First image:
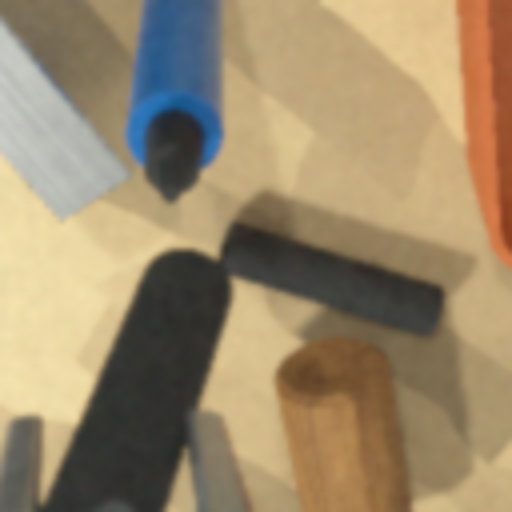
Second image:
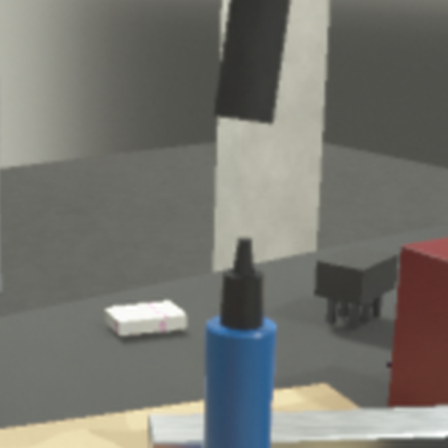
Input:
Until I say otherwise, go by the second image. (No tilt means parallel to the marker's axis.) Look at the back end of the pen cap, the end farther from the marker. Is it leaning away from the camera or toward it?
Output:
Away
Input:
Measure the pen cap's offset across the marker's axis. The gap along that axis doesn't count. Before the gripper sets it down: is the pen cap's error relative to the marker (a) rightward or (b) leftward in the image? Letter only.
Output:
b
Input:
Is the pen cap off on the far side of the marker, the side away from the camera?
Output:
No
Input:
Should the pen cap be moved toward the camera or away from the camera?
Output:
away from the camera
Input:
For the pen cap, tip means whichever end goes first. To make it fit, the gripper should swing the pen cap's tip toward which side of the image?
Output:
Right
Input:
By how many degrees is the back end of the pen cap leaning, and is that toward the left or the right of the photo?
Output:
5.8°, toward the right.
